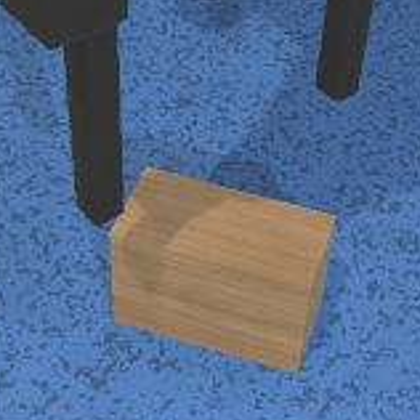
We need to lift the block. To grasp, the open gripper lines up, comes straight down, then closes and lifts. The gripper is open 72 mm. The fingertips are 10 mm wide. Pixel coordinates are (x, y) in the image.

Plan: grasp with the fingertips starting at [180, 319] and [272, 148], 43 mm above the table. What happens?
The fingers miss it, and close on air.
